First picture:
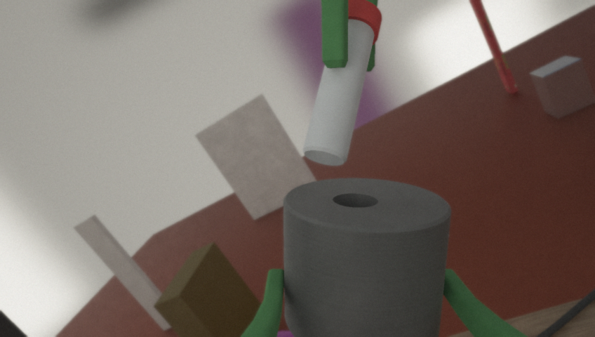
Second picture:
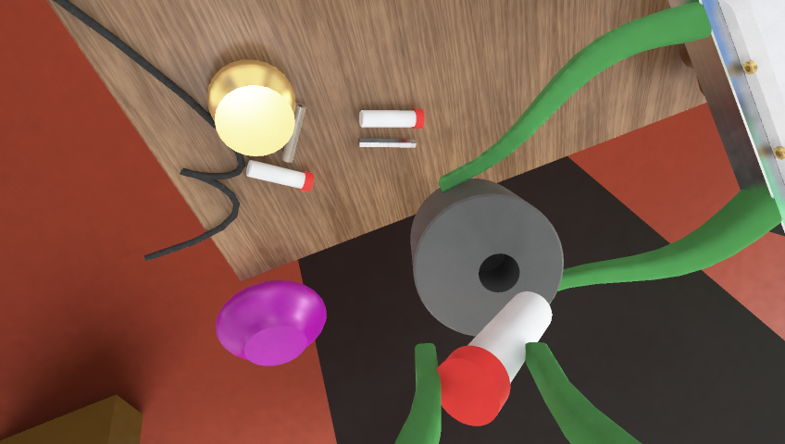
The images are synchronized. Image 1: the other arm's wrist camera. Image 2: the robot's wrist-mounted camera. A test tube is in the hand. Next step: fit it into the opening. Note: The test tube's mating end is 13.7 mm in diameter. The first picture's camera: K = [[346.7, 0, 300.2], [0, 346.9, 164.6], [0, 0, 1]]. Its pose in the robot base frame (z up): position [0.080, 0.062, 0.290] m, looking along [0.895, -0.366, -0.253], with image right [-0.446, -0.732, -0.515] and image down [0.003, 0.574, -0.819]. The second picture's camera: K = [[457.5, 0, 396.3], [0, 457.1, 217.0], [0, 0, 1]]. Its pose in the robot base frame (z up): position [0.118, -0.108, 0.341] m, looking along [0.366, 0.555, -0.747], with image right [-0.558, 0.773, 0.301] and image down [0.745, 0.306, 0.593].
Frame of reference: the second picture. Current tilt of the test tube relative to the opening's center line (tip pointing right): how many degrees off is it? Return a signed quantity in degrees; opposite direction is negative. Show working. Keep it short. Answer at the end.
Tip at (531, 310)
50 mm back along its center line: (469, 387)
If it were straight, that would be at (595, 405)
The difference has a component of 116.7 px left
At about 4.45 px/mm, that's 116.7 / 4.45 = 26.2 mm
Its tail end leans asin(26.2 / 50) = 32° that way, so its tip points right
So: 32
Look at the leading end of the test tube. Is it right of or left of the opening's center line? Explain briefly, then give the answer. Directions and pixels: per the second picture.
Tip at (531, 310), opening at (499, 273)
Gap along the axis ≈ 14.2 mm
Pushed straight in, it lands at (519, 294)
Its miss has a component of 21.7 px right
Scale that way ≈ 2.84 px/mm
Offset = 21.7 / 2.84 = 7.6 mm
So: Right
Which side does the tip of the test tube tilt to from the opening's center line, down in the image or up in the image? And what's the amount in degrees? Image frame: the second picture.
0°
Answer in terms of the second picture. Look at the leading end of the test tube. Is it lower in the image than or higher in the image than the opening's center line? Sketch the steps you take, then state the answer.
Tip at (531, 310), opening at (499, 273)
Gap along the axis ≈ 14.2 mm
Pushed straight in, it lands at (519, 294)
Its miss has a component of 20.9 px down in the image
Scale that way ≈ 2.69 px/mm
Offset = 20.9 / 2.69 = 7.8 mm
So: Lower
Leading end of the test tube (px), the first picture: (323, 158)
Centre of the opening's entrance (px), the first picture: (355, 200)
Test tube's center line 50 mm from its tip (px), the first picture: (356, 22)
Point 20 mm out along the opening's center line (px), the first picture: (357, 138)
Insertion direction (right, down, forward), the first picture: [0.00, 0.98, 0.22]
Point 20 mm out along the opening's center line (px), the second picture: (513, 294)
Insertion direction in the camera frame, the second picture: [0.01, -0.21, 0.98]
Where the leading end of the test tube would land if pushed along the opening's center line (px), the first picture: (323, 203)
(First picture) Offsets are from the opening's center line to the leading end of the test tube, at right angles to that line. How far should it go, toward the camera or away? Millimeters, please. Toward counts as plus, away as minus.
-4.3 mm
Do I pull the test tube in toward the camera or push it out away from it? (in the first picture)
Push it out away from the camera, 4.3 mm.
